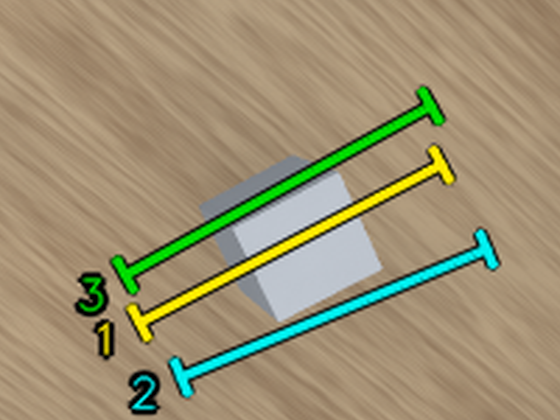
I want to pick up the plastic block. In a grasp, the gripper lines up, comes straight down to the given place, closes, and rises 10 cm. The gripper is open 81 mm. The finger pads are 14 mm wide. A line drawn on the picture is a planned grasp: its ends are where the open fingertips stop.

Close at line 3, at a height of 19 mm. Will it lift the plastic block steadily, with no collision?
Yes.
